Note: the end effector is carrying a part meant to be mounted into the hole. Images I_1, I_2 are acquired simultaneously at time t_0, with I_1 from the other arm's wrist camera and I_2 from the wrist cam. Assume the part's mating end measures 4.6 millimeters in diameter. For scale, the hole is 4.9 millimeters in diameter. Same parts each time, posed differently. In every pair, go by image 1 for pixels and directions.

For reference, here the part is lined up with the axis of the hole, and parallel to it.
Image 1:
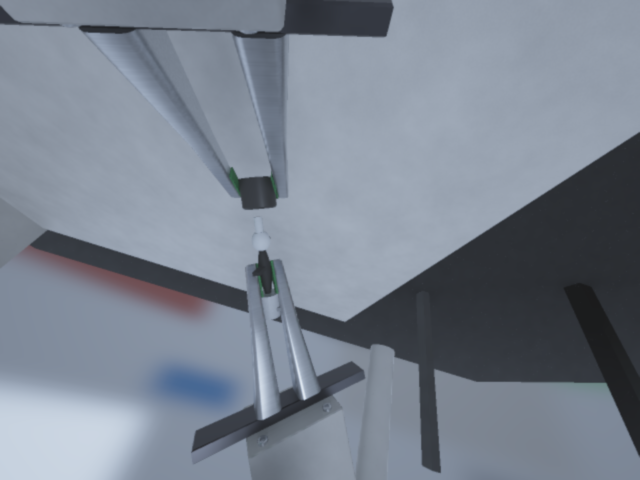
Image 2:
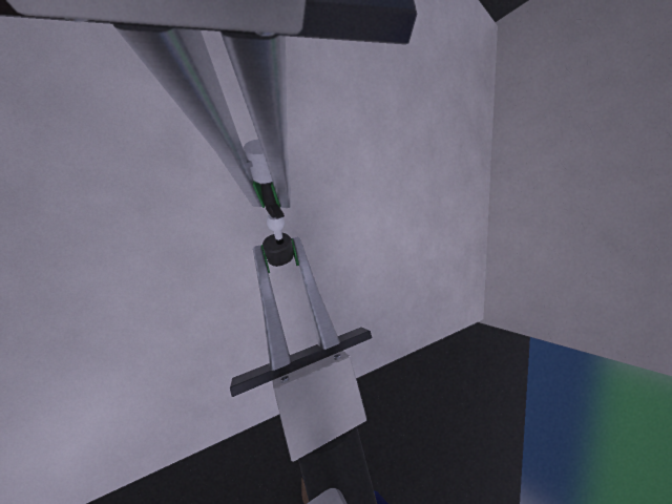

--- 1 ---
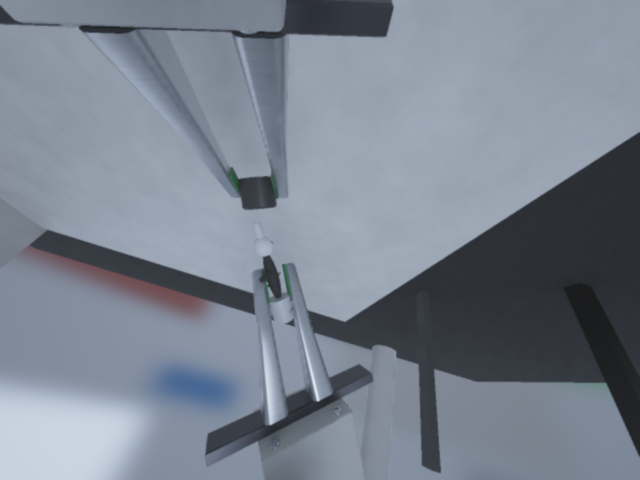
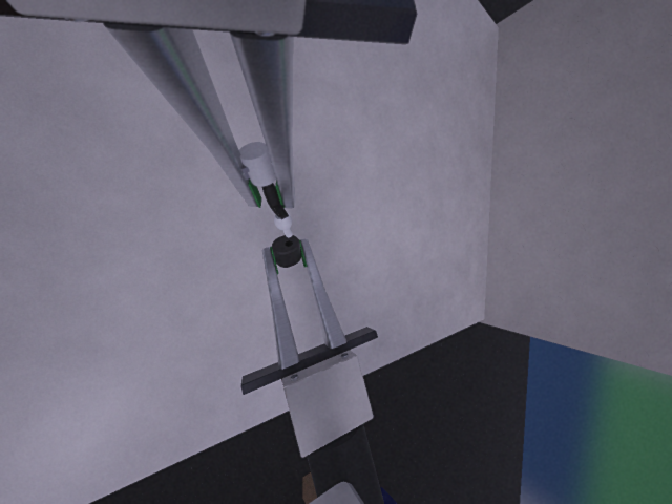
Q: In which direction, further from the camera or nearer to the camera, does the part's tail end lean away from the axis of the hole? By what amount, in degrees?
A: Nearer, 3.0°

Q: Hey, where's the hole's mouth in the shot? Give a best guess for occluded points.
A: (256, 209)

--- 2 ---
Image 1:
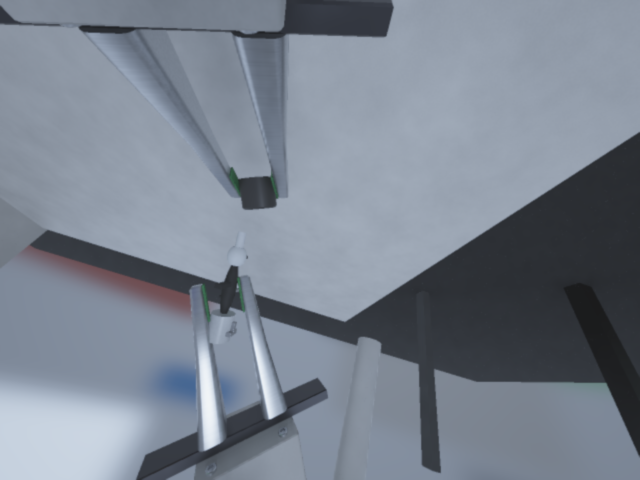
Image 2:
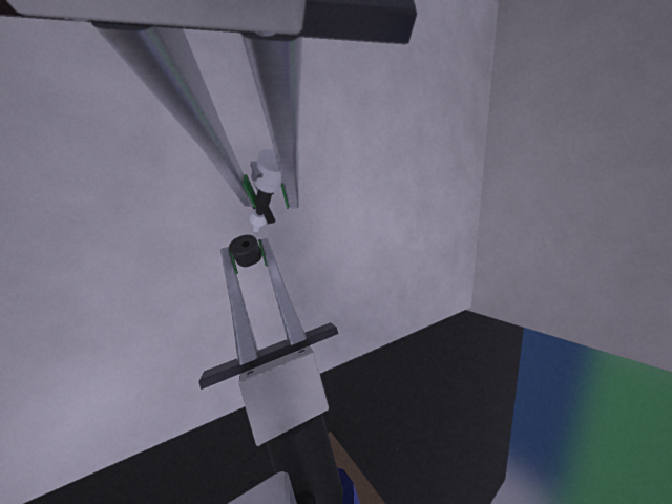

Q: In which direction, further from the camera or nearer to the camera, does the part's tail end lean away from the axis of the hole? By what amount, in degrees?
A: Nearer, 8.7°

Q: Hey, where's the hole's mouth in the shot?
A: (256, 209)

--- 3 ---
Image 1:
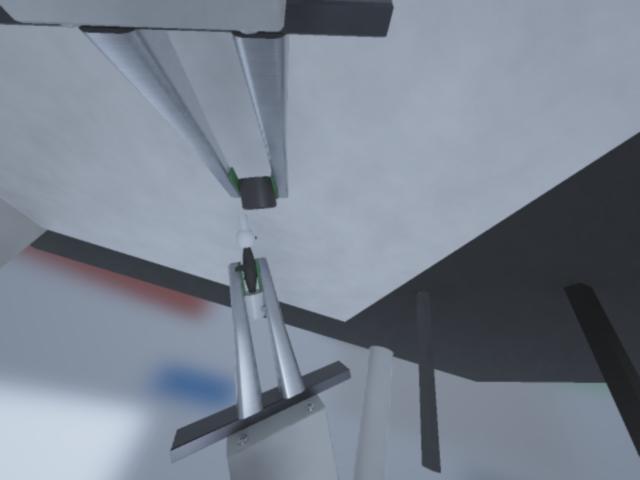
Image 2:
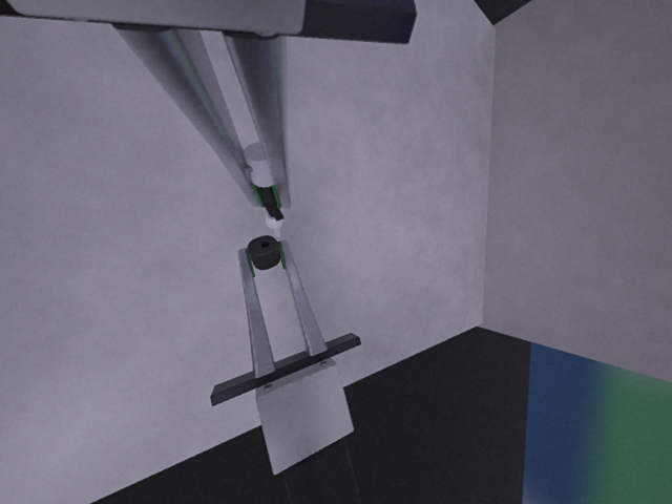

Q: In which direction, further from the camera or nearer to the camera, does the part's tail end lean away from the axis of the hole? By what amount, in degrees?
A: Nearer, 6.4°

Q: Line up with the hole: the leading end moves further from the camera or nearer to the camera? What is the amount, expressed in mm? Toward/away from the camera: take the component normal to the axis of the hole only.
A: Nearer, 5.9 mm

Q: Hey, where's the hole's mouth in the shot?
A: (256, 209)

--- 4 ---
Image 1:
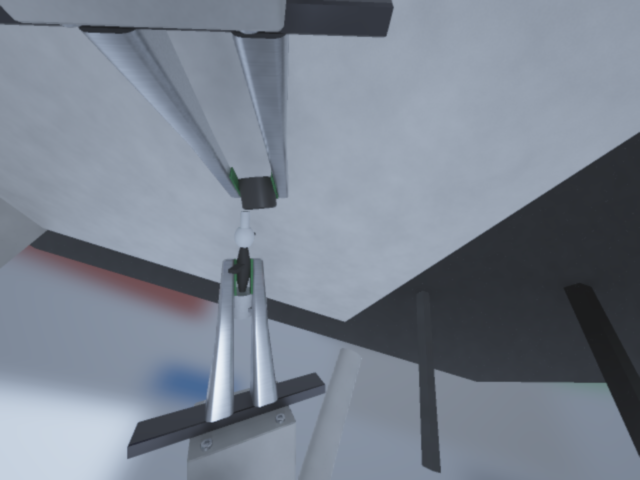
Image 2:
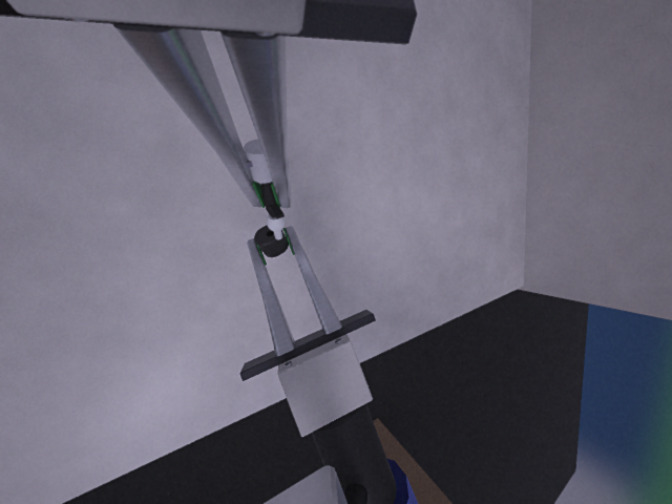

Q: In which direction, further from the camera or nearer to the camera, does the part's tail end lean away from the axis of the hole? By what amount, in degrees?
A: Further, 4.7°

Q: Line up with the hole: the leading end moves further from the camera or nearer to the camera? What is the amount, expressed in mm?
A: Further, 4.8 mm

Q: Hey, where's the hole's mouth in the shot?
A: (256, 209)

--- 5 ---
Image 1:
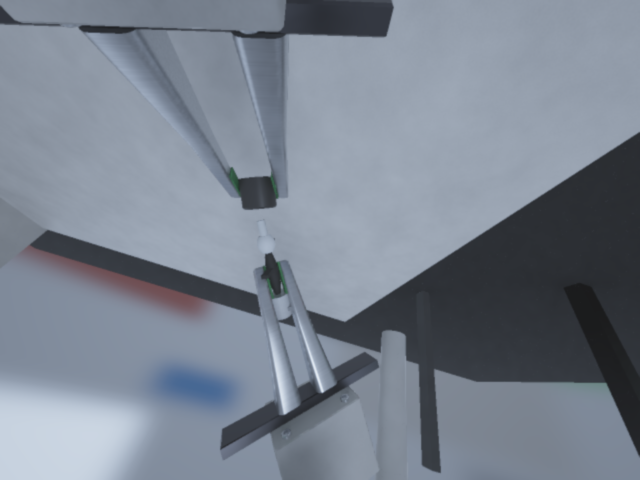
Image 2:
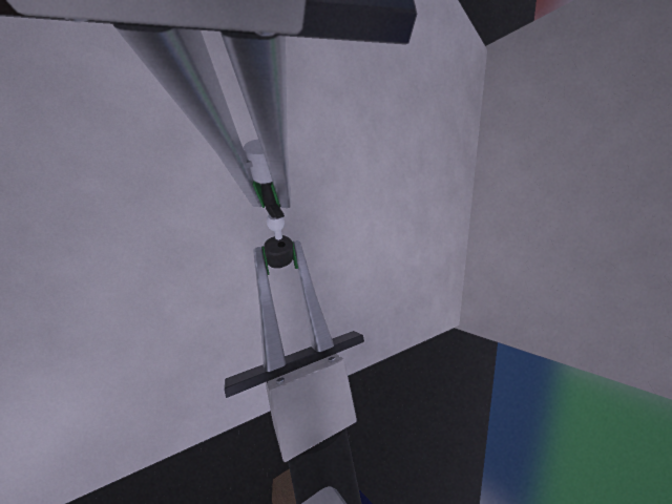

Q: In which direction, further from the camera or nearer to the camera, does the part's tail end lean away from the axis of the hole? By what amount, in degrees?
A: Further, 0.7°

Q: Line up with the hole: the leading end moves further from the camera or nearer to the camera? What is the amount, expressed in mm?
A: Nearer, 0.5 mm

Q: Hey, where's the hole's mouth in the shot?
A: (256, 209)
